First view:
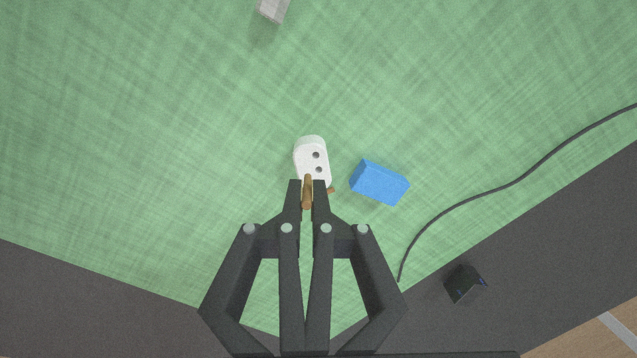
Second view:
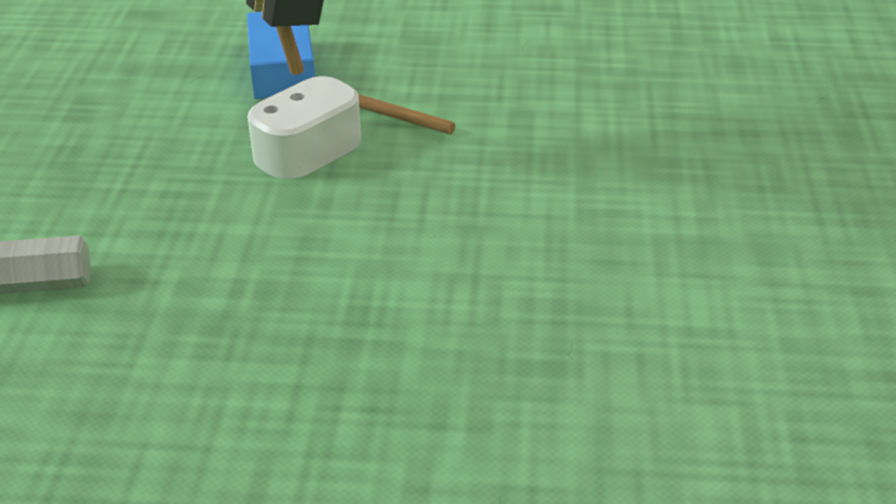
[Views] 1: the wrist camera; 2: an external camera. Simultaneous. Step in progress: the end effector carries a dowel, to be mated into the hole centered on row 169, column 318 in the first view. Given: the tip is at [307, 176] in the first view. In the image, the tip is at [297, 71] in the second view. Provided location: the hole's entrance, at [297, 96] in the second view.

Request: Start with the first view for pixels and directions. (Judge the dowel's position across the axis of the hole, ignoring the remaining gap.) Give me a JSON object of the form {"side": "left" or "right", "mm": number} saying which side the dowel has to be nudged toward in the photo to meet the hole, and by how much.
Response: {"side": "right", "mm": 7}

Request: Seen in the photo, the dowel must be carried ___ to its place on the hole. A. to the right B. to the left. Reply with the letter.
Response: A

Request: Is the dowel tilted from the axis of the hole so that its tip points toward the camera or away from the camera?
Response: Away

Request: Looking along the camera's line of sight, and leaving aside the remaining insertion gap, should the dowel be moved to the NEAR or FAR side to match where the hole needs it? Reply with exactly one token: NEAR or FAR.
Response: FAR
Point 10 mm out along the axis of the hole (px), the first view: [319, 176]
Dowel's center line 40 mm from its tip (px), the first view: [306, 202]
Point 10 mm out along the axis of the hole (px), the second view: [294, 70]
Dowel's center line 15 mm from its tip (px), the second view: [285, 33]
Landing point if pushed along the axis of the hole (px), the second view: [301, 109]
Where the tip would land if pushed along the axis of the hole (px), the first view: [307, 166]

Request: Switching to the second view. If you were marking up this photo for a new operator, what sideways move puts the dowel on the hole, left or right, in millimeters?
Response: Left, 1 mm

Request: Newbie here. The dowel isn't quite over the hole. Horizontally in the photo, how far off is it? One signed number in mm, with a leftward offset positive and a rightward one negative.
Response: -1 mm
